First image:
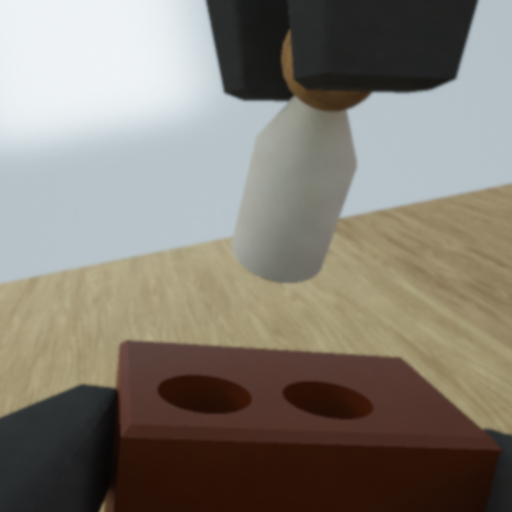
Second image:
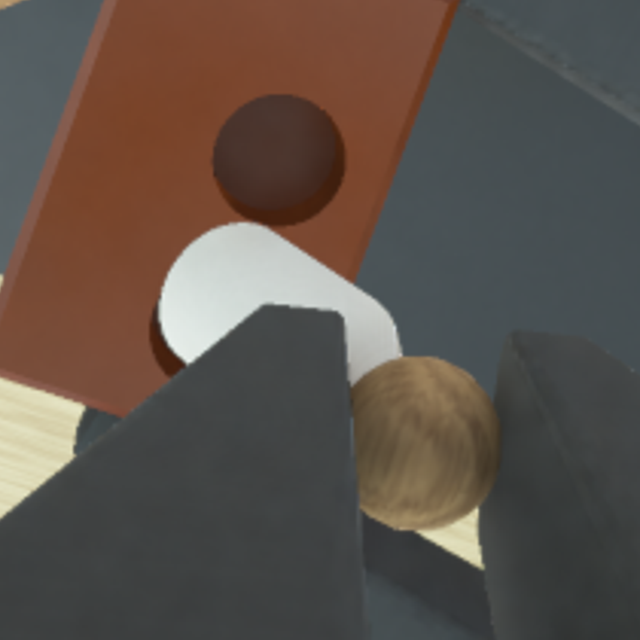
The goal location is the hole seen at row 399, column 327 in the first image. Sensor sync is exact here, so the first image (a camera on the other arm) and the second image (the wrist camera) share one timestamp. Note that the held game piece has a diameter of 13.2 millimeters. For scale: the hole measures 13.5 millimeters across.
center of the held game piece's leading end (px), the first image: (276, 254)
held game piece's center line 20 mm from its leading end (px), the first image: (313, 128)
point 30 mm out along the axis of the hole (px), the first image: (362, 197)
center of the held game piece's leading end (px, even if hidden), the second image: (227, 294)
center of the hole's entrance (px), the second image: (279, 160)
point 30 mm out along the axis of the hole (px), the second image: (308, 215)
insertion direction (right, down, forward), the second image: [-0.12, -0.09, 0.99]
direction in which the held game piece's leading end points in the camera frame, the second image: [-0.52, -0.23, 0.82]
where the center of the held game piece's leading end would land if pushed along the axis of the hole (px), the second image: (219, 246)
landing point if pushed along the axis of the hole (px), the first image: (257, 388)

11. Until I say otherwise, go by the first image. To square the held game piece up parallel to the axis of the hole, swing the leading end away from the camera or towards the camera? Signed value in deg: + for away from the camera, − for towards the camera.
-26

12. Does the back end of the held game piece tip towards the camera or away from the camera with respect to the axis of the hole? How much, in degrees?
towards, 26°

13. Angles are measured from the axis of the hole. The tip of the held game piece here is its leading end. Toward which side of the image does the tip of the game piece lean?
Left

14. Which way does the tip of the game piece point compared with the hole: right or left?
Left

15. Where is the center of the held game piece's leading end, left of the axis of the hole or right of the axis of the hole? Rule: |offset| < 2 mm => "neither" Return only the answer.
left

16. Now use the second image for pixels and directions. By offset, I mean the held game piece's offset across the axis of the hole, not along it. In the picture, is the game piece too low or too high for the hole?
It's too low in the picture.

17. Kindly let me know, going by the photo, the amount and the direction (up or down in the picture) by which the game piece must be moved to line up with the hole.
Up, 8.5 mm
